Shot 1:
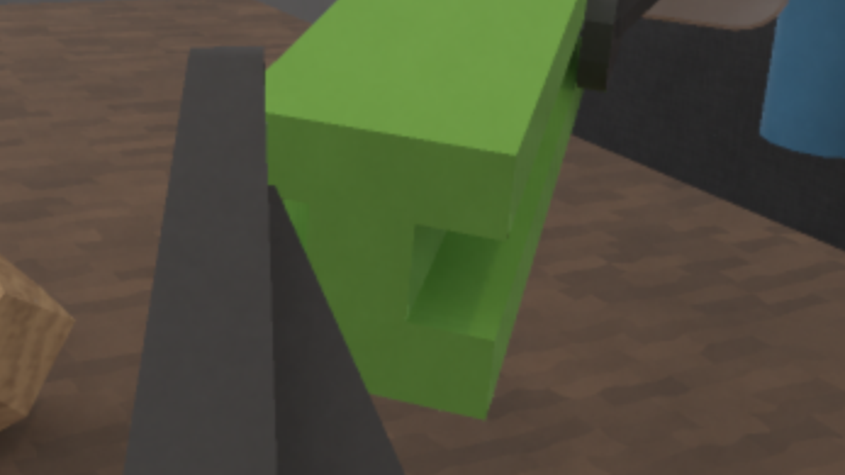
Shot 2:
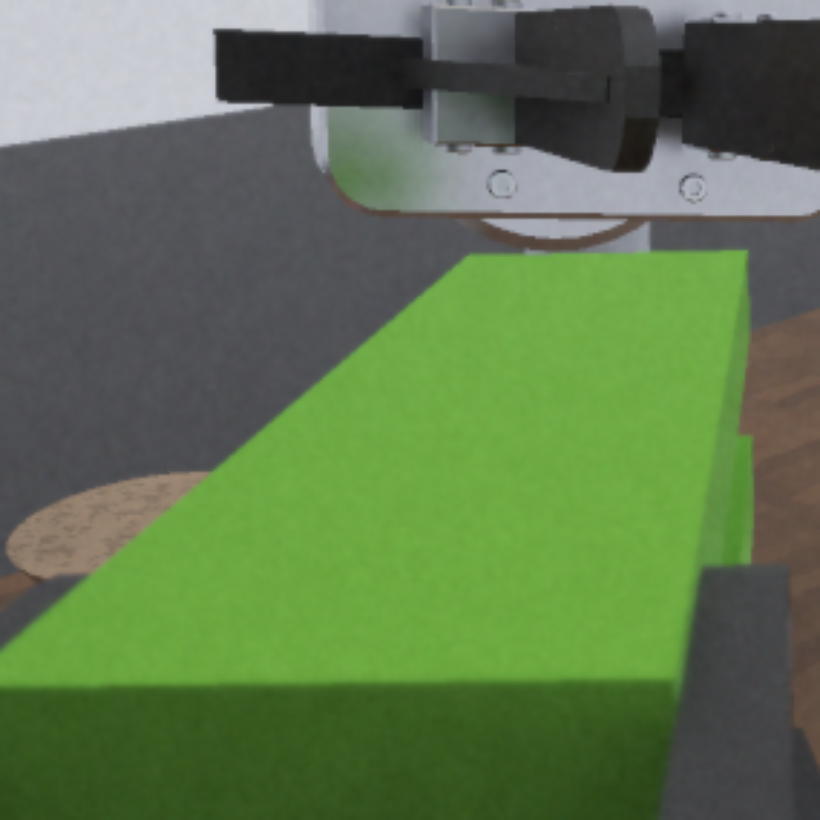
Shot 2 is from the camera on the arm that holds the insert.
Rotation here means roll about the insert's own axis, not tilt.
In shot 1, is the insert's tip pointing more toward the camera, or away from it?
toward
